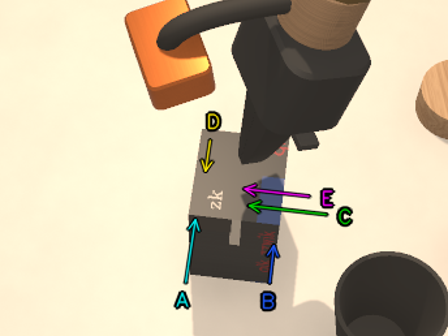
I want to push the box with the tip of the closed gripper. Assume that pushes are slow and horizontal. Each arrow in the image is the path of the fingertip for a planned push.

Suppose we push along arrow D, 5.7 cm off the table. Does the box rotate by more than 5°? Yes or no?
Yes
